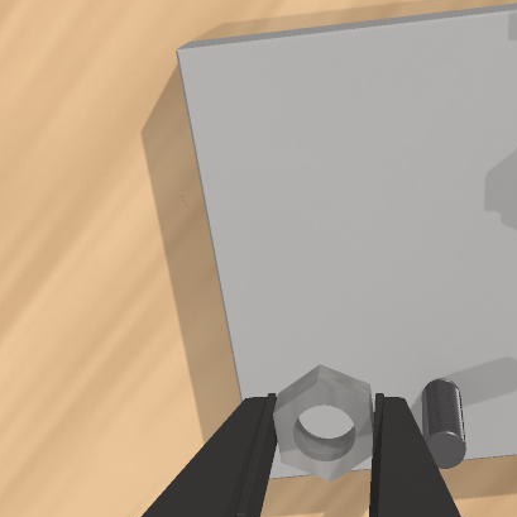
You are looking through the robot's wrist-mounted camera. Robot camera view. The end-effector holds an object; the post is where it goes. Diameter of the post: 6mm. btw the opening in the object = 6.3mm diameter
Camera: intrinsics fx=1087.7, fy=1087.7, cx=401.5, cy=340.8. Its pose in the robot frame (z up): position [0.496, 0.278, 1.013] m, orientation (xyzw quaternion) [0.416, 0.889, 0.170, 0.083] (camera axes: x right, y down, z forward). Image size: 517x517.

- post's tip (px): [444, 450]
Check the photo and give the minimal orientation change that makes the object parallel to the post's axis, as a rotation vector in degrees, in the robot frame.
[0, 0, 0]
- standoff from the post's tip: 29.4 mm
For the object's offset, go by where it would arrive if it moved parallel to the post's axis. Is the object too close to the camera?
Yes.
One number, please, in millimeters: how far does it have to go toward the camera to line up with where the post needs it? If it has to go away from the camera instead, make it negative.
-19.5 mm
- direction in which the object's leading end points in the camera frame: [0.00, -0.37, 0.93]
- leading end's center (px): [327, 411]
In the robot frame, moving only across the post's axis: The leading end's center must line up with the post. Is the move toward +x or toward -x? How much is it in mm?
6.7 mm +x
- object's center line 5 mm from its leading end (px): [324, 433]
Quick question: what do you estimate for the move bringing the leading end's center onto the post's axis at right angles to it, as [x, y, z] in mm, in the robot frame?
[6.7, 23.0, 0.0]
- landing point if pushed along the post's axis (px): [343, 313]
